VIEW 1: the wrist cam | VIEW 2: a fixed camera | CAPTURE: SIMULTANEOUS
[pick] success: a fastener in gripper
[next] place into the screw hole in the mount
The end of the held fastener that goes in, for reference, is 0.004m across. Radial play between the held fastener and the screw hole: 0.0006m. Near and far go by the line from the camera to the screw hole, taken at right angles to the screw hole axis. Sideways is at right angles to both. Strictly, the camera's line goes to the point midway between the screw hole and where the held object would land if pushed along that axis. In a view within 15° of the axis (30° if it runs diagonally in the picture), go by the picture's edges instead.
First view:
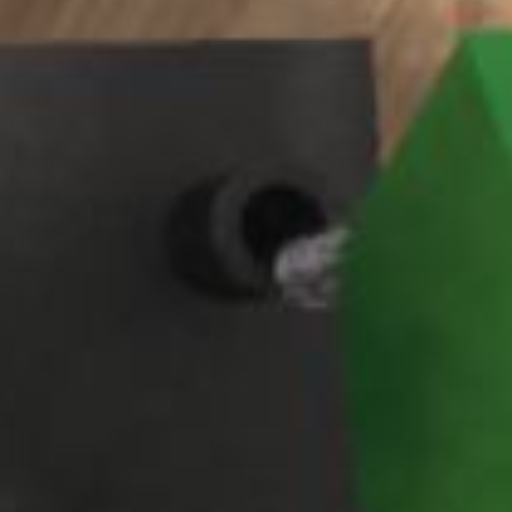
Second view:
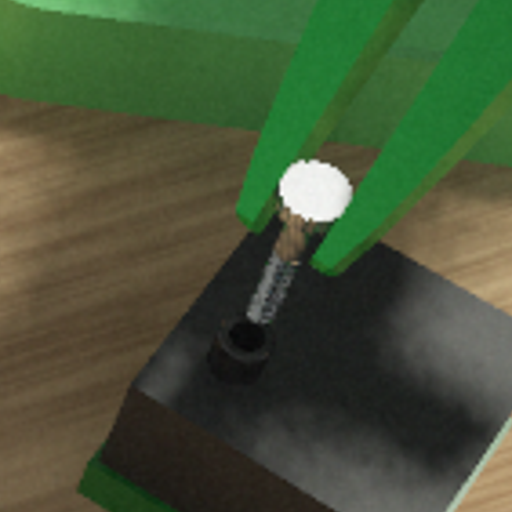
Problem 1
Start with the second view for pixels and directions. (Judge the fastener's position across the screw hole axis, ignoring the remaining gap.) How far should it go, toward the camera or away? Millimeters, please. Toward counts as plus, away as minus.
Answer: +3.1 mm

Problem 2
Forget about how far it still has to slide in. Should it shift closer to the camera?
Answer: Yes

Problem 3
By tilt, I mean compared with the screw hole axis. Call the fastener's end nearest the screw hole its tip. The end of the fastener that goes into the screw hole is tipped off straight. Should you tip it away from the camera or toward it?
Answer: toward

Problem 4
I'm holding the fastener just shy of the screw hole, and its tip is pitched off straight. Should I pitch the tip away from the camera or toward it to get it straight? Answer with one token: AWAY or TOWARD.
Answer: TOWARD
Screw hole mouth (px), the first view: [282, 226]
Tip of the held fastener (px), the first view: [309, 274]
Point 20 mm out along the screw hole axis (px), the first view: [496, 175]
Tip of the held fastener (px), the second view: [260, 313]
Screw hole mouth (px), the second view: [247, 336]
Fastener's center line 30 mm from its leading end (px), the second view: [313, 195]
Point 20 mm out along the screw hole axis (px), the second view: [285, 257]
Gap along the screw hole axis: 2.1 mm
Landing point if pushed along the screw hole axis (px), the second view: [256, 321]
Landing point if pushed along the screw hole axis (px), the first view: [290, 278]
